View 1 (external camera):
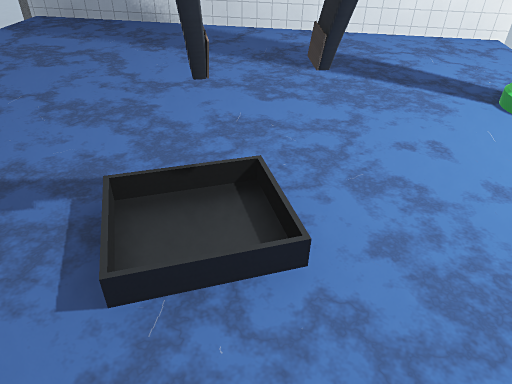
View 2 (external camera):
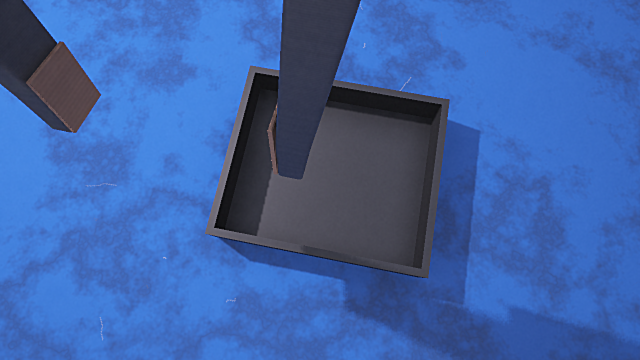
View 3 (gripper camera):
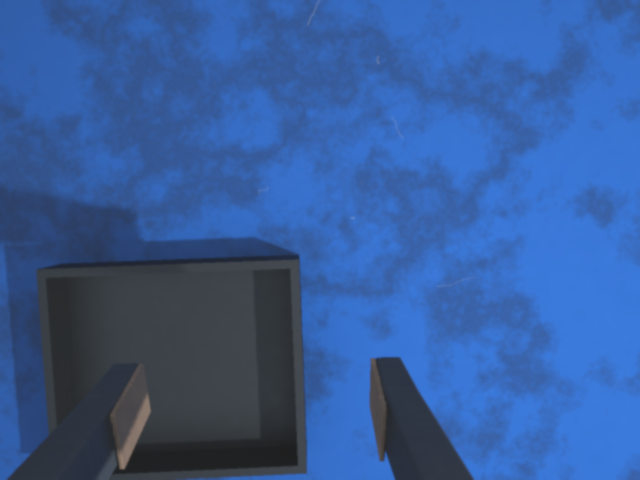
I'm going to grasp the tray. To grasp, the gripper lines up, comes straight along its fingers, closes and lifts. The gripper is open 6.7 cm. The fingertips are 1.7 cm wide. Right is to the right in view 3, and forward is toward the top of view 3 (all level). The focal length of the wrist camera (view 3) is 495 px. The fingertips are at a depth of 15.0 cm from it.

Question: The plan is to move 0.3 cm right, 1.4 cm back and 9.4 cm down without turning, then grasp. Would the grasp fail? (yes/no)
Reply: no

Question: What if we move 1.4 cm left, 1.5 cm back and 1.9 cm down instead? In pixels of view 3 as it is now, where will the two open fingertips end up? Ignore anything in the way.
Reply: (126, 411) and (323, 406)

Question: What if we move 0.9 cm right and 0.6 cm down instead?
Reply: (181, 380) and (394, 374)

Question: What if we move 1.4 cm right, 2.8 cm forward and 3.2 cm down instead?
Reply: (212, 279) and (397, 275)
